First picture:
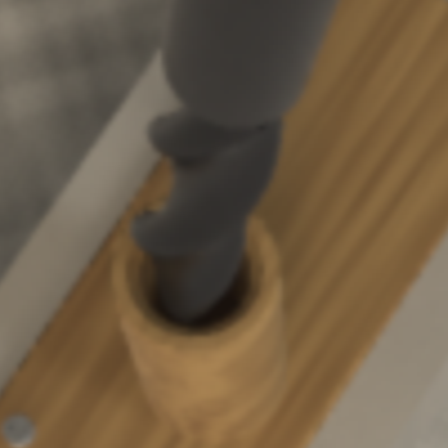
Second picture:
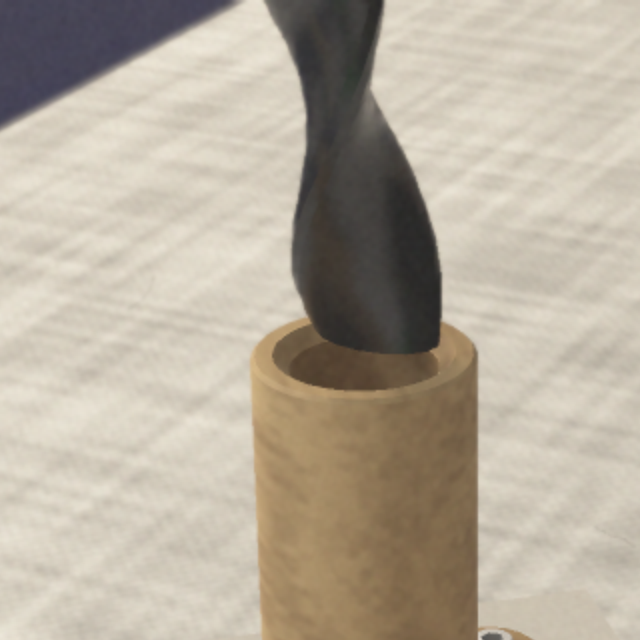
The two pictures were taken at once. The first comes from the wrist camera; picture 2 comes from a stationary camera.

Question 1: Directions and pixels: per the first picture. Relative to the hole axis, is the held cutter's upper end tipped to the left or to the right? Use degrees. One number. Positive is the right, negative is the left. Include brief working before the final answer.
Bottom at (178, 268)
50 mm back along its center line: (217, 125)
If it were straight, that would be at (141, 101)
The difference has a component of 69.8 px to the right
At about 10.82 px/mm, that's 69.8 / 10.82 = 6.5 mm
Its upper end leans asin(6.5 / 50) = 7° that way, so its bottom points to the left
So: 7

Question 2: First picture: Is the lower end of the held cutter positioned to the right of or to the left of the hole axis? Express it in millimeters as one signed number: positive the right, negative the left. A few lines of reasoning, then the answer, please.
Bottom at (178, 268), hole at (194, 270)
Gap along the axis ≈ 1.0 mm
Pushed straight in, it lands at (179, 271)
Its miss has a component of 15.0 px to the left
Scale that way ≈ 8.62 px/mm
Offset = 15.0 / 8.62 = 1.7 mm
So: -1.7

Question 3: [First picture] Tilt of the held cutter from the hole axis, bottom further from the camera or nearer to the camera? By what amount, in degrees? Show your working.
Bottom at (178, 268)
50 mm back along its center line: (217, 125)
If it were straight, that would be at (141, 101)
The difference has a component of 36.9 px nearer to the camera
At about 10.2 px/mm, that's 36.9 / 10.2 = 3.6 mm
Its upper end leans asin(3.6 / 50) = 4° that way, so its bottom points further from the camera
So: 4 degrees further
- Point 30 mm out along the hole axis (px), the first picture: (176, 180)
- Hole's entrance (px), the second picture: (363, 352)
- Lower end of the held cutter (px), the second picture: (377, 335)
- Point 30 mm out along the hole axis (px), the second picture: (357, 18)
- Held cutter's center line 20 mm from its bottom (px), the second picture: (342, 126)
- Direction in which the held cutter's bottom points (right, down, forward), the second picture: [0.16, 0.85, 0.51]
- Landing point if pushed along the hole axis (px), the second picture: (377, 345)
